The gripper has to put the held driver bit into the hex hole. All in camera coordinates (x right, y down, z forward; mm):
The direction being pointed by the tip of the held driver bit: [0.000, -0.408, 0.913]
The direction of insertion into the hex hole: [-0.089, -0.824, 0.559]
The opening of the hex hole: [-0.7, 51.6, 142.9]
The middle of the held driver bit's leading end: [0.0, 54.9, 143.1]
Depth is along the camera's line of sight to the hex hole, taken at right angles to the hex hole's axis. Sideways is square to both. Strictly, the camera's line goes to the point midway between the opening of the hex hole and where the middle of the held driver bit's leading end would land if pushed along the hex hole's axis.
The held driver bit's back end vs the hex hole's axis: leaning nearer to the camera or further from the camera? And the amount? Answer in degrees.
32 deg nearer

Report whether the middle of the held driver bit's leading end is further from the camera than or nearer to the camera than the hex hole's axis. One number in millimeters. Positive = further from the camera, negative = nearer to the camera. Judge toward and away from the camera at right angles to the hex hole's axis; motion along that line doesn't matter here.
2.0

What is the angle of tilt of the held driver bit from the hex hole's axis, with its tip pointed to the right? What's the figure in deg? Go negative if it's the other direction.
4
